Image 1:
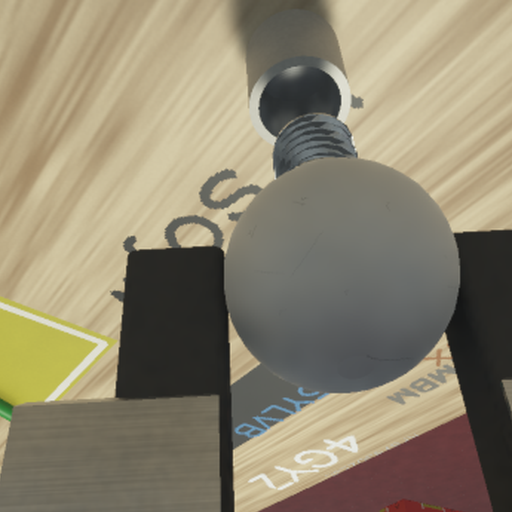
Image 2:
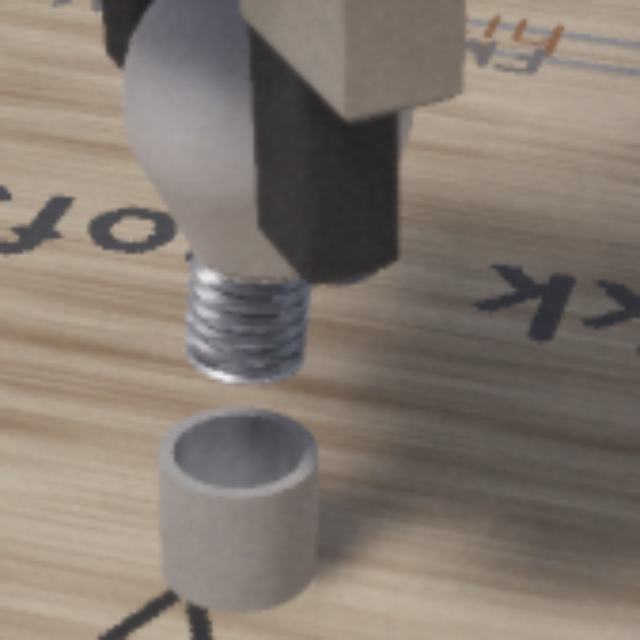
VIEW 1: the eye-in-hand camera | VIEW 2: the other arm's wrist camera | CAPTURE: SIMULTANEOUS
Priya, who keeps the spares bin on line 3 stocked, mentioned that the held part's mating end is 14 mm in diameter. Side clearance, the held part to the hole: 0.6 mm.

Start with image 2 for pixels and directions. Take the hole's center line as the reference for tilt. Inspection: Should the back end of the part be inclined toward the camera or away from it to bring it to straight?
The back end should be inclined 2° toward the camera.
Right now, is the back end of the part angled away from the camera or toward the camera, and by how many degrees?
Away from the camera, 2 degrees
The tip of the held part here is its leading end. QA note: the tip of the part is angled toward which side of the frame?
Left
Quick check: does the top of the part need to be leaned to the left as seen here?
Yes.
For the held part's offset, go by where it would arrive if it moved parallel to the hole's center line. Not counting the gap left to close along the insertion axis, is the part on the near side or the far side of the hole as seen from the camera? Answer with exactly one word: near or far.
near
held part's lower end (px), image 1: (312,149)
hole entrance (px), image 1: (299,106)
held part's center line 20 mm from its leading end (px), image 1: (327,223)
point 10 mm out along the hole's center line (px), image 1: (304,139)
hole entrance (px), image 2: (238,451)
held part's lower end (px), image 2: (243,357)
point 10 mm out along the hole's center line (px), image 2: (238,378)
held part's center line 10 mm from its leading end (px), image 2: (251,279)
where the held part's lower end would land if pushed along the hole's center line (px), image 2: (244,454)
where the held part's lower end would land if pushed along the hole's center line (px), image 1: (305,104)
